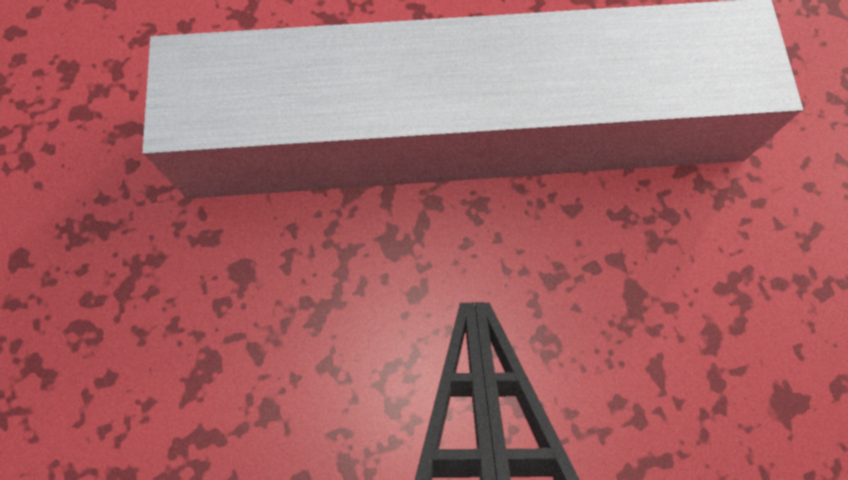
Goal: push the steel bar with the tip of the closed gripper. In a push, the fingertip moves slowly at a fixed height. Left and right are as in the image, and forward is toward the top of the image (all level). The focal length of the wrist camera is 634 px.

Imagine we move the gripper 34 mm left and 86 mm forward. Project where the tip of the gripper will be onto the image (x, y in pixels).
(343, 7)

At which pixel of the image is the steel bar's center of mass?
(466, 102)

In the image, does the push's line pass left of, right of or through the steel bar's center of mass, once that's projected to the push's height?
Left of it

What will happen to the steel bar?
It slides, and turns clockwise by about 30° (seen from above).
